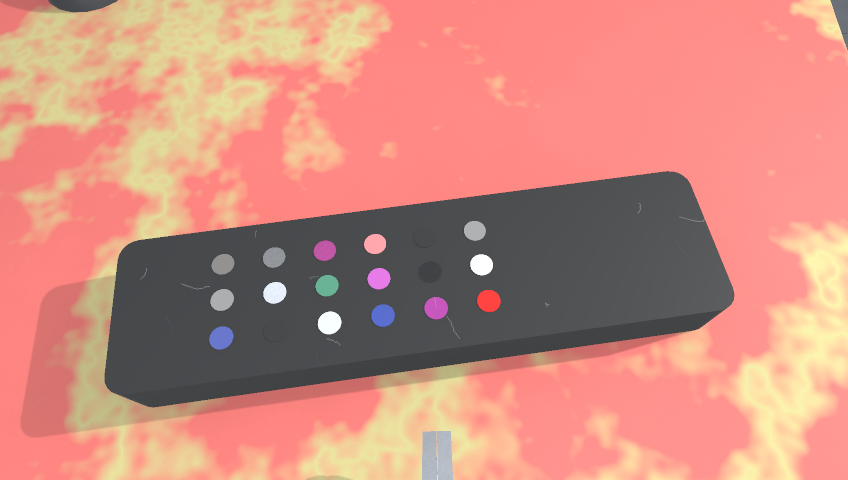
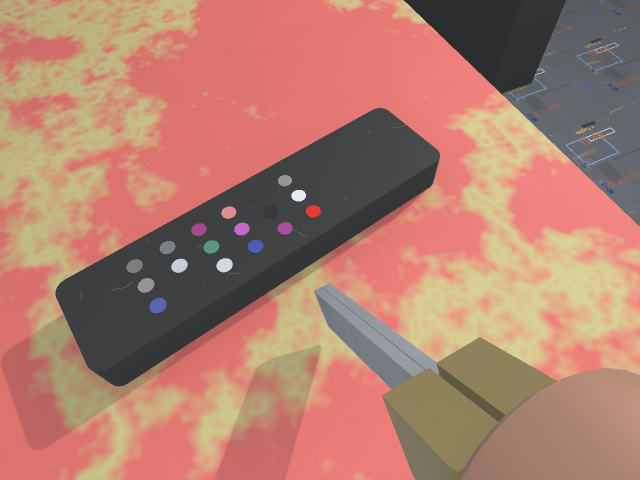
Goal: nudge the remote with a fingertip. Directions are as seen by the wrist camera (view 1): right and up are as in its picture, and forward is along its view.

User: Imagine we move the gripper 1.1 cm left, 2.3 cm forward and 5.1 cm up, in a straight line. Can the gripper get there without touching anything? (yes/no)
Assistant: no

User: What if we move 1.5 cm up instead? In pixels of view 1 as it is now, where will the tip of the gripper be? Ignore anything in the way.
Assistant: [437, 398]

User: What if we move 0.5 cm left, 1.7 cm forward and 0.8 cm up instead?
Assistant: [418, 408]

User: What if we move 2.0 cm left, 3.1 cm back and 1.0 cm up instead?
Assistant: [348, 461]

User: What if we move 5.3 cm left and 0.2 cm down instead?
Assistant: [243, 460]
